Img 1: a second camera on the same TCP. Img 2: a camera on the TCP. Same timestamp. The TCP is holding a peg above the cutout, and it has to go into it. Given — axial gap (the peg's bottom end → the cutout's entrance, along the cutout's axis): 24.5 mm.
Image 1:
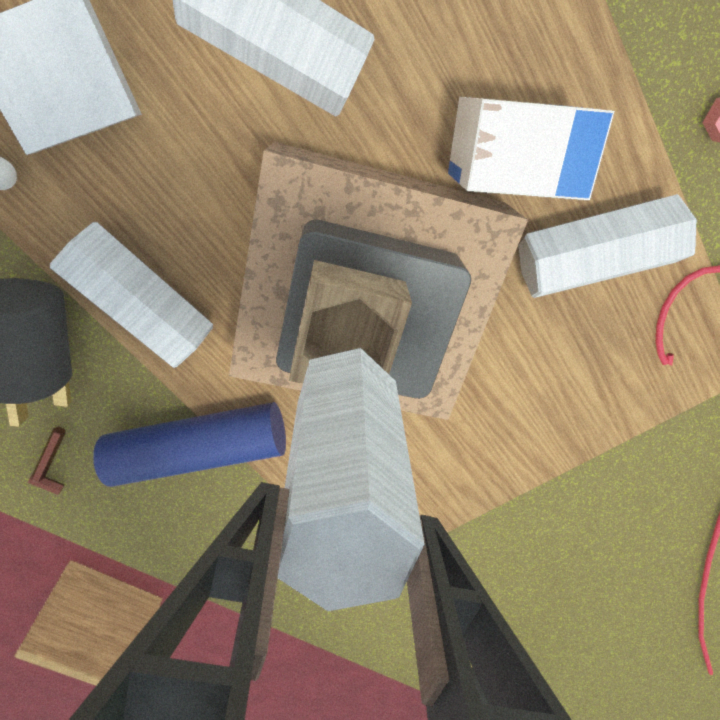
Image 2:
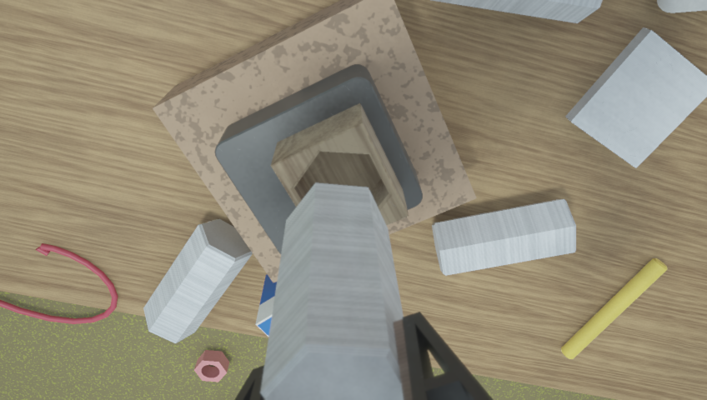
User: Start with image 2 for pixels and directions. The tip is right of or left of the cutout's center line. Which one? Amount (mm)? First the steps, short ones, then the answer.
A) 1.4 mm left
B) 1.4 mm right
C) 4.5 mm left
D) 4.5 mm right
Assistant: Tip at (337, 222), cutout at (341, 192)
Gap along the axis ≈ 24.5 mm
Pushed straight in, it lands at (337, 184)
Its miss has a component of 4.2 px left
Scale that way ≈ 3.01 px/mm
Offset = 4.2 / 3.01 = 1.4 mm
So: A

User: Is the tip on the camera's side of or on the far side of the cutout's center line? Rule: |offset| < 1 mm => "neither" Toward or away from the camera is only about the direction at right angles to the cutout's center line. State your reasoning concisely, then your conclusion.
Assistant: Image 2: tip at (337, 222), cutout at (341, 192)
Image 1: tip at (346, 390), cutout at (348, 343)
Let g be the gap along the axis, d the offset away from image 2's camera, and s the offset to the right in image 2
s ≈ -1.4 mm
In image 2 it looks 8.8 mm out along the axis: 0.46 g + 0.89 d + 0.01 s = 8.8
In image 1 it looks 13.6 mm out along the axis: 0.44 g - 0.68 d - 0.58 s = 13.6
Solving: g = 24.7 mm, d = -2.8 mm
So: camera's side

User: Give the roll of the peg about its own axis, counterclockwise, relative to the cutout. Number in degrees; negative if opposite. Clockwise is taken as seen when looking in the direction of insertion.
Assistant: -2

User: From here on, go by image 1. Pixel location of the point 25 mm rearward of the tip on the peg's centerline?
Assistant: (346, 440)

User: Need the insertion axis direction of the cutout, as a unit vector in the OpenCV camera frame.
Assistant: [-0.02, -0.47, 0.88]

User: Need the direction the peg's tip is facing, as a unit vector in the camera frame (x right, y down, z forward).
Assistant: [-0.03, -0.45, 0.89]

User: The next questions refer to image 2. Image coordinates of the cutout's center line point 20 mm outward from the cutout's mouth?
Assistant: (342, 222)

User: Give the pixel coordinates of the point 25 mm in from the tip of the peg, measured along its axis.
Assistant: (338, 275)

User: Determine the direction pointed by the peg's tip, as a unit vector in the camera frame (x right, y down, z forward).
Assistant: [-0.04, -0.48, 0.87]

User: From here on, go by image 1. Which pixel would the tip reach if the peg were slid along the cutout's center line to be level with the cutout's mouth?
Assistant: (346, 351)

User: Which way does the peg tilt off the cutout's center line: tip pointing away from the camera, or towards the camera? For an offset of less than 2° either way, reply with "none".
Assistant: none

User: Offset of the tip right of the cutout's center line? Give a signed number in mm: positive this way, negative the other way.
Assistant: -0.7

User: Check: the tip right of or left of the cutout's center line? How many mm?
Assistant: 0.7 mm left

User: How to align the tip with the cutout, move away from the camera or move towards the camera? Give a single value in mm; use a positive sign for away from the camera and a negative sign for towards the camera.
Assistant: -3.0

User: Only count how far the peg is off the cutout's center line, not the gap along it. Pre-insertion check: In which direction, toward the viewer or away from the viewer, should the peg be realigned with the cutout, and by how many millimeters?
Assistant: Toward the viewer, 3.0 mm
